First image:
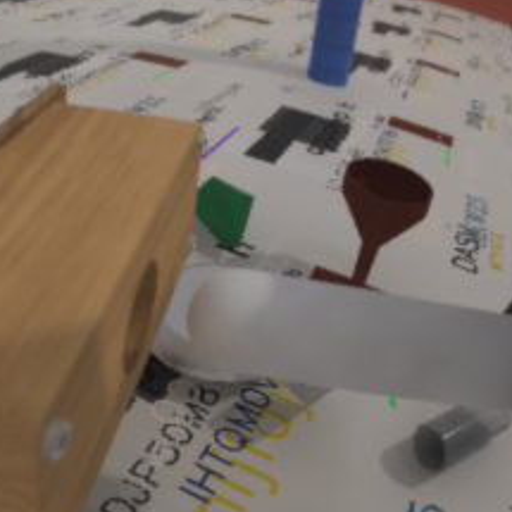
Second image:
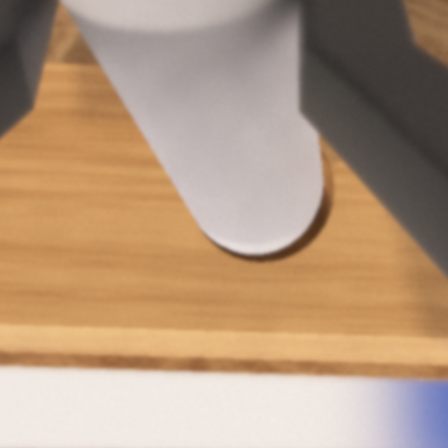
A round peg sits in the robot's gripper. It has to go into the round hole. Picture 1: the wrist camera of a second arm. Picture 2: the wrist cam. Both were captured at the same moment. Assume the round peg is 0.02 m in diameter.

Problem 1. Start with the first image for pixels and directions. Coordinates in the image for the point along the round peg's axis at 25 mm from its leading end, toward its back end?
(313, 332)

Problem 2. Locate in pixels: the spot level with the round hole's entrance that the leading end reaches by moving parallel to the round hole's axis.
(142, 301)

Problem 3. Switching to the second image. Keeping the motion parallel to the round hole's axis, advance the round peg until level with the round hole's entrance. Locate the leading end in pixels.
(260, 213)

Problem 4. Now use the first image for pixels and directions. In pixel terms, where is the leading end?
(188, 311)

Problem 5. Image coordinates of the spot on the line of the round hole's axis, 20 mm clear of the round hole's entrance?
(238, 340)

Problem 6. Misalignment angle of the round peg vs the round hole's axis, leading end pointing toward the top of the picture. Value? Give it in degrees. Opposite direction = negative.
-3

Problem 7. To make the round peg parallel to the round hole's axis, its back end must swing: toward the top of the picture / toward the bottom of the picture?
Down

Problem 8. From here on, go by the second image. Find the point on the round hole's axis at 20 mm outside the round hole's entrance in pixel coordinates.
(262, 151)

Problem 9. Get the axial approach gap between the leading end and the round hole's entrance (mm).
9.2 mm

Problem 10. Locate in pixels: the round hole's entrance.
(262, 187)

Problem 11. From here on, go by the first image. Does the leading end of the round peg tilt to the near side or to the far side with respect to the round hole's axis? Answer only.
Near side

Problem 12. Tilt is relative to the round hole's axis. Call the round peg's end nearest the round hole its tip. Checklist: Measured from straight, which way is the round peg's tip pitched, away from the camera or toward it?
The tip is pitched 4° toward the camera.

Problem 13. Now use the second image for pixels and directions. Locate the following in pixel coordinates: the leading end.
(260, 199)

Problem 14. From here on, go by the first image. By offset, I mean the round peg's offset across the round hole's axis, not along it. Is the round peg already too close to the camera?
Yes

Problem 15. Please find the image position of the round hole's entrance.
(141, 317)

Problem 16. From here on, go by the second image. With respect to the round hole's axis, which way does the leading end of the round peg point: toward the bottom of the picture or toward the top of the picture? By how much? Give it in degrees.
Down, 1°
